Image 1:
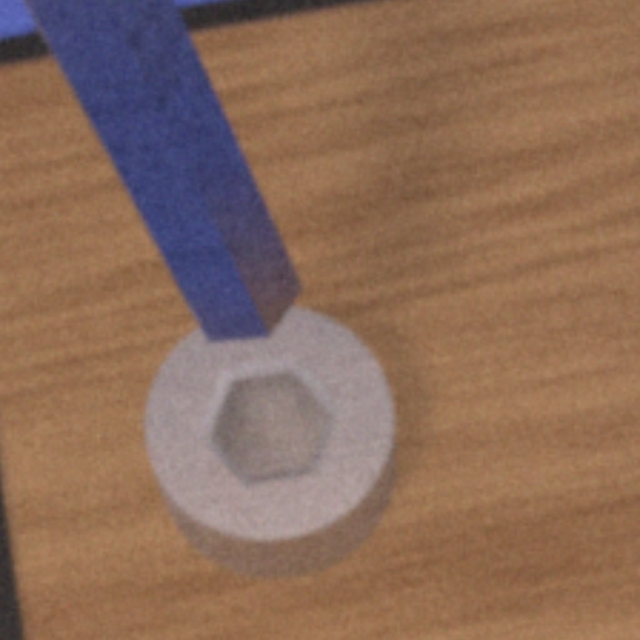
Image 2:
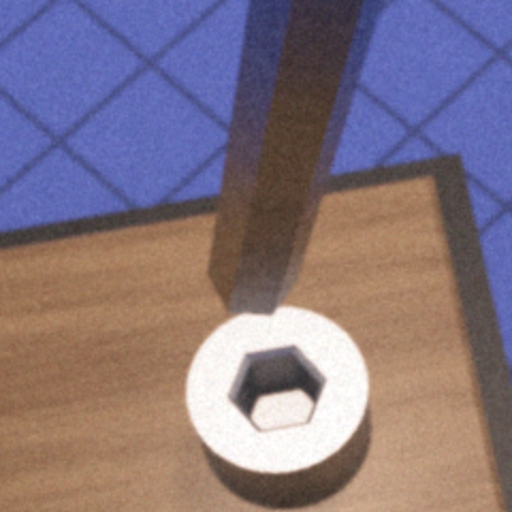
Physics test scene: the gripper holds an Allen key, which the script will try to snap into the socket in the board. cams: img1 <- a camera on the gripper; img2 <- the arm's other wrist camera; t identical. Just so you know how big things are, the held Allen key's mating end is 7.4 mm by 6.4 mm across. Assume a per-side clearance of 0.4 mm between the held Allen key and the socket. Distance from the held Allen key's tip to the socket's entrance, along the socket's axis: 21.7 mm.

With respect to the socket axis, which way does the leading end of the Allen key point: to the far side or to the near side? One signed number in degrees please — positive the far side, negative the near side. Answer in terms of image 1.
-12.1

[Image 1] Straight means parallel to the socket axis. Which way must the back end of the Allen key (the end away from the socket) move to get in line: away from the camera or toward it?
Toward it

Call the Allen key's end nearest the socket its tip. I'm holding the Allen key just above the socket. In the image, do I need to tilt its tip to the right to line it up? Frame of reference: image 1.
No

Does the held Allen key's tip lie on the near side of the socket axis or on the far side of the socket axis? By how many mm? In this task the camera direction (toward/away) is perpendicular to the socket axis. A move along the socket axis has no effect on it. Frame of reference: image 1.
0 mm

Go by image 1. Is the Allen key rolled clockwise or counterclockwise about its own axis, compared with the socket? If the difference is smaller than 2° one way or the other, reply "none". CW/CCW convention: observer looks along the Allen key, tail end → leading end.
clockwise

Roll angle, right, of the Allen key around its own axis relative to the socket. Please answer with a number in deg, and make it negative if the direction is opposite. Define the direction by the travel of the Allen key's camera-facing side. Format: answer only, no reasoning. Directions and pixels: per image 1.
-11.1
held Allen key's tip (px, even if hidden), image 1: (244, 297)
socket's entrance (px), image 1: (269, 420)
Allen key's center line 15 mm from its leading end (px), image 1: (173, 152)
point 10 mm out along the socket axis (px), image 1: (258, 369)
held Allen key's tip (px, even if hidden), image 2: (251, 279)
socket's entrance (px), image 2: (277, 388)
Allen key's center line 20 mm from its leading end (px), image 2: (271, 192)
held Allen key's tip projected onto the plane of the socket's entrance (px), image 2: (277, 390)
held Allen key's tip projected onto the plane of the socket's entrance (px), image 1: (268, 416)

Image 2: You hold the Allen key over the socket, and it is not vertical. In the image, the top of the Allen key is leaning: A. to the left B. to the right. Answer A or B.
B

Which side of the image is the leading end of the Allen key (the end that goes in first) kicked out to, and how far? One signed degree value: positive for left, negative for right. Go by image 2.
8.2°
